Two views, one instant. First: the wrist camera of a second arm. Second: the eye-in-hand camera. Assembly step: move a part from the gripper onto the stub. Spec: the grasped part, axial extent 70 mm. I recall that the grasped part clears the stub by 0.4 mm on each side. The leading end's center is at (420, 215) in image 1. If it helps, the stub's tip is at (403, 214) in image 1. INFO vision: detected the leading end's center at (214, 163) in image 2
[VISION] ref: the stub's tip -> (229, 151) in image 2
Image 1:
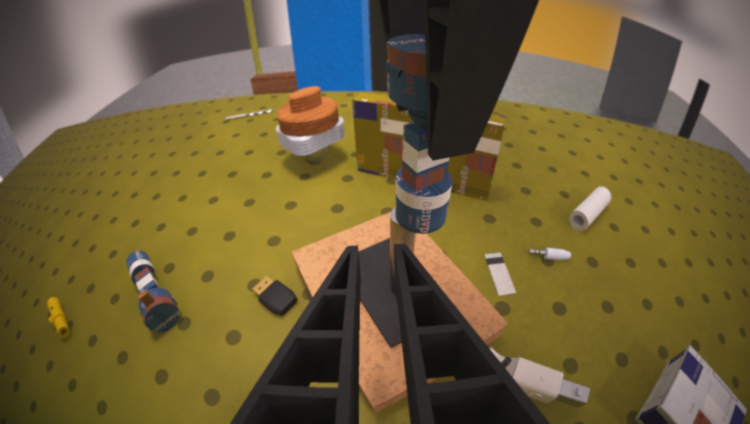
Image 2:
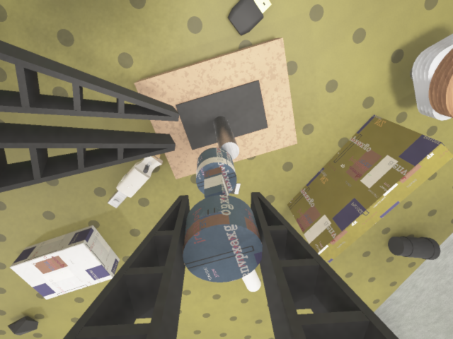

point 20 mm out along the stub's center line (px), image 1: (404, 179)
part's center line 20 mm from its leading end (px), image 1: (424, 177)
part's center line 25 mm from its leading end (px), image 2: (217, 185)
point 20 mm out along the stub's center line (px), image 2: (234, 166)
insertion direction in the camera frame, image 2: [-0.11, -0.46, 0.88]
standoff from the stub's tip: 7 mm
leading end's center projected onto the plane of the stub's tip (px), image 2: (214, 158)
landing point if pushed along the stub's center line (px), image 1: (419, 227)
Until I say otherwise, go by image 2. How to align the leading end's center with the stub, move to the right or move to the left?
right
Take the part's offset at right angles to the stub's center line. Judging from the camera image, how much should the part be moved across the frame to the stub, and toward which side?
10 mm toward the right
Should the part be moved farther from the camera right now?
No
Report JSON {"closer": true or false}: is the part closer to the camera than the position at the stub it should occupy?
{"closer": false}
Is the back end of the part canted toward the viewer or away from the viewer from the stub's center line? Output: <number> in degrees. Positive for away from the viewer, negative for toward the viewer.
-1
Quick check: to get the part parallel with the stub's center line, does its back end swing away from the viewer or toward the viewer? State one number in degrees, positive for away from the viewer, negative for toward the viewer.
1
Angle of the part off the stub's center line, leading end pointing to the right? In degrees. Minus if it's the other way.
2
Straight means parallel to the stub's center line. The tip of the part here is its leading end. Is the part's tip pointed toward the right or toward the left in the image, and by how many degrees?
Toward the right, 2°
